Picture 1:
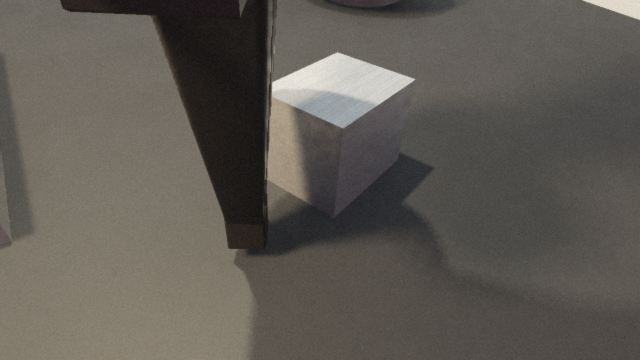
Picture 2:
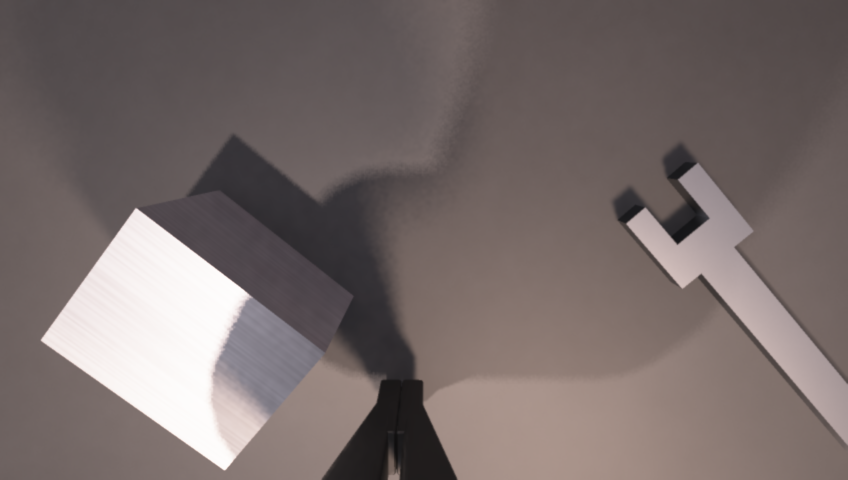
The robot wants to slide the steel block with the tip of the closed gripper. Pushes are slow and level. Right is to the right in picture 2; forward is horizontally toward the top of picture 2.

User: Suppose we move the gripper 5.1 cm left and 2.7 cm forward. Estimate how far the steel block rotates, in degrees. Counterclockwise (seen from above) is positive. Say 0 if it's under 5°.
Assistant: -16
